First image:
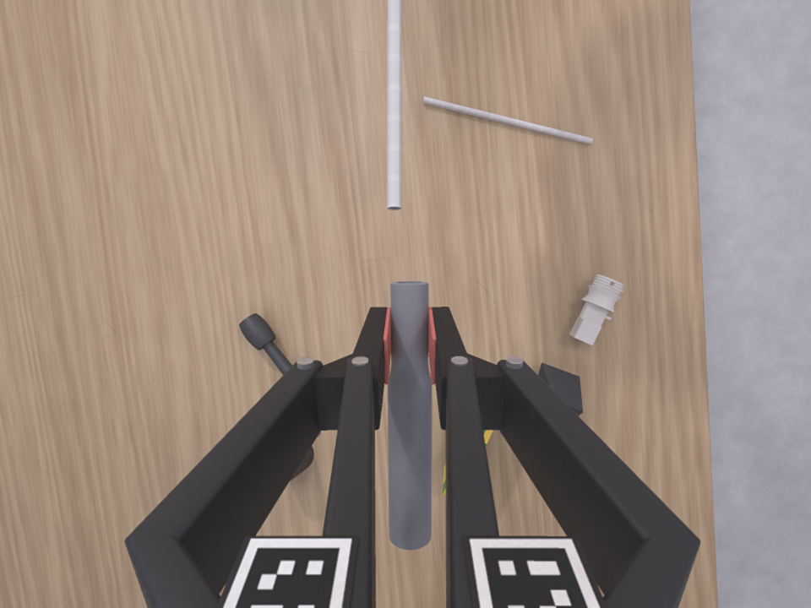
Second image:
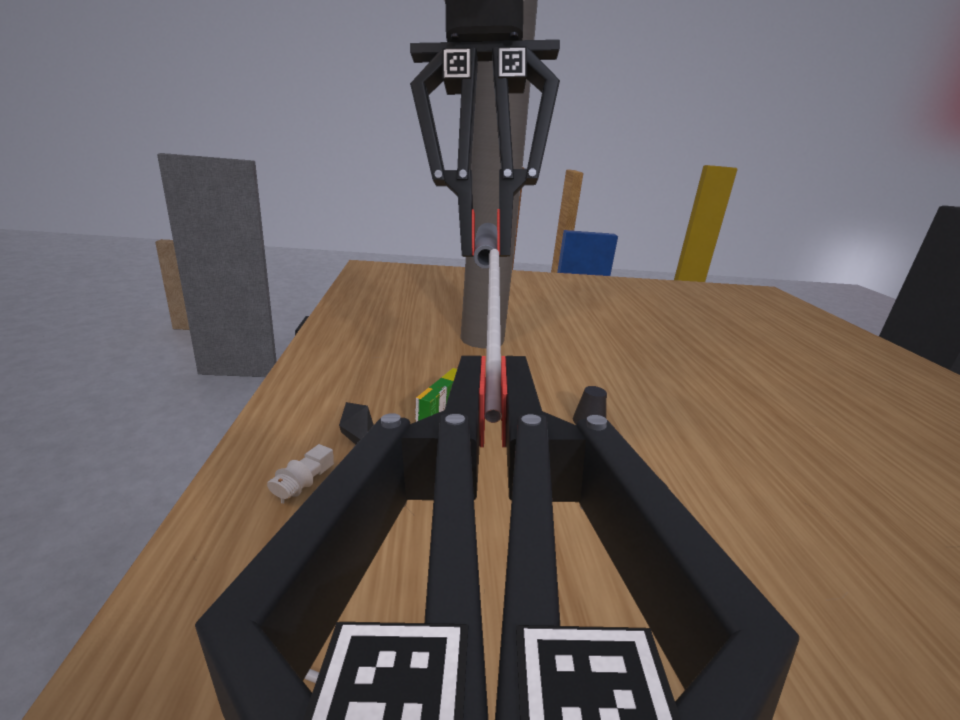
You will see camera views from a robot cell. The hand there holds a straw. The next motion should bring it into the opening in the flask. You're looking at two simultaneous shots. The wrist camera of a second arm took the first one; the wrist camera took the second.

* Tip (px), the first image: (394, 208)
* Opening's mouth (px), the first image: (409, 282)
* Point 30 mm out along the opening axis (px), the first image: (409, 202)
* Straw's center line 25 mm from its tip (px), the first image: (394, 139)
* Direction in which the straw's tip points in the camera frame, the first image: [0.00, 1.00, -0.03]
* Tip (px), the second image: (494, 253)
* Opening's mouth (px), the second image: (485, 257)
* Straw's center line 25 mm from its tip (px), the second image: (494, 269)
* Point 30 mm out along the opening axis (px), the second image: (484, 266)
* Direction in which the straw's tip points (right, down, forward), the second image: [0.03, -0.52, 0.85]
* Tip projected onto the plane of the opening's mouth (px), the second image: (494, 245)
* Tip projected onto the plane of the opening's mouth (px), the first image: (394, 283)
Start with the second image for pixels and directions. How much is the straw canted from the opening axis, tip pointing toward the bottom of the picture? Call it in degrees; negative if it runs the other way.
-9
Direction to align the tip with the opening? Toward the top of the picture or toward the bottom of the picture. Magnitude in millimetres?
6.9 mm down
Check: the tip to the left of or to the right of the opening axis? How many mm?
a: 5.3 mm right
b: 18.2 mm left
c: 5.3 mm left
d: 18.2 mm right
a
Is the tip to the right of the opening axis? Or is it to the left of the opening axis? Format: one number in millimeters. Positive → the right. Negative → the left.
5.3
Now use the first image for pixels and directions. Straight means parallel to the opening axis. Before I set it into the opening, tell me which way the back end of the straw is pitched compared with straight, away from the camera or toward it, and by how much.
Away from the camera by 9°
